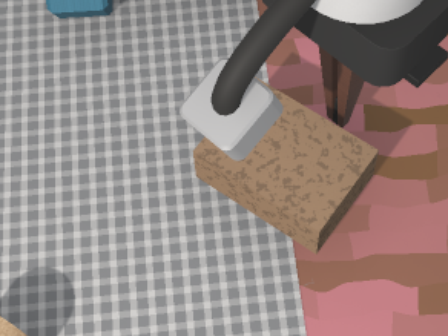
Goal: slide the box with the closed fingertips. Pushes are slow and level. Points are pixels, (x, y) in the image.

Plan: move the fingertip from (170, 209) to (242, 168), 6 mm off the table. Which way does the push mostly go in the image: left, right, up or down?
right

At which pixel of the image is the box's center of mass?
(285, 163)

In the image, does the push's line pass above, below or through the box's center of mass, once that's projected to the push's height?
Above it

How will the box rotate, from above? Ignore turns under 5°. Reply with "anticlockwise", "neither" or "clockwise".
clockwise
